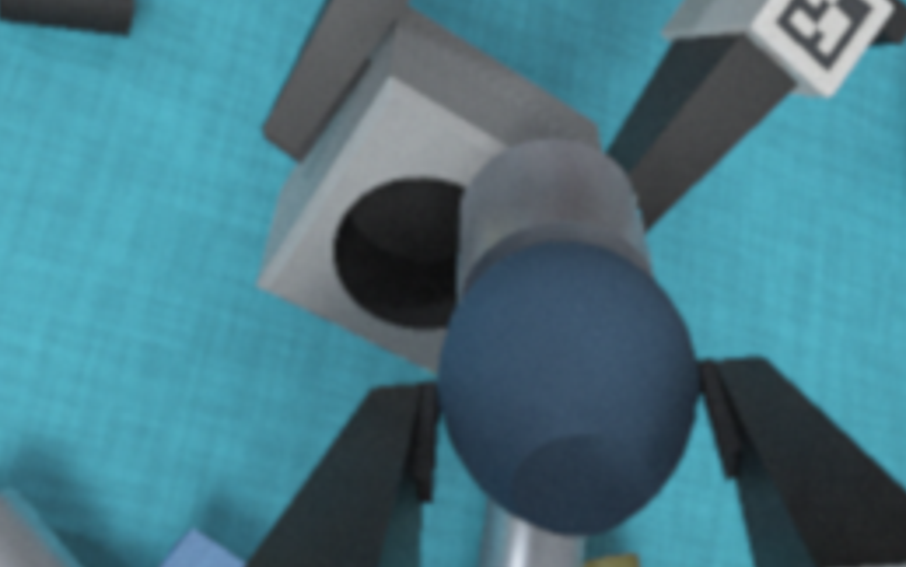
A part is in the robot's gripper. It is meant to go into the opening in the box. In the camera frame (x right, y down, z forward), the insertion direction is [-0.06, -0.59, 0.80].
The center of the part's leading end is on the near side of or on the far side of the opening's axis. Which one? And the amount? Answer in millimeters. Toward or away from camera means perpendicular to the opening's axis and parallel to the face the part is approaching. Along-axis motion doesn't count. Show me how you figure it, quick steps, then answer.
Leading end at [548, 216], opening at [422, 256]
Gap along the axis ≈ 2.2 mm
Pushed straight in, it lands at [547, 209]
Its miss has a component of 44.6 px to the near side
Scale that way ≈ 6.2 px/mm
Offset = 44.6 / 6.2 = 7.2 mm
Answer: 7.2 mm to the near side
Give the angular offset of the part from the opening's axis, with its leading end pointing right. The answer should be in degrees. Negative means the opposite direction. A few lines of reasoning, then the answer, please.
Leading end at [548, 216]
50 mm back along its center line: [576, 452]
If it were straight, that would be at [576, 452]
The difference has a component of 0.0 px left
At about 9.56 px/mm, that's 0.0 / 9.56 = 0.0 mm
Its tail end leans asin(0.0 / 50) = 0° that way
Answer: 0
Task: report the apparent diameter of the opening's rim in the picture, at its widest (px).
180
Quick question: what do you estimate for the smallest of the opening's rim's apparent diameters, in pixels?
154
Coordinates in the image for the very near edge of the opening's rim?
[417, 175]
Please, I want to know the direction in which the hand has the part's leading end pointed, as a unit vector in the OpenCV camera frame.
[-0.06, -0.59, 0.80]
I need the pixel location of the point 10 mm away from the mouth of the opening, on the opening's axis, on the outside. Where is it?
[420, 294]
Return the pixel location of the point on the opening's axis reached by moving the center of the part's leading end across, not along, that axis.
[422, 264]
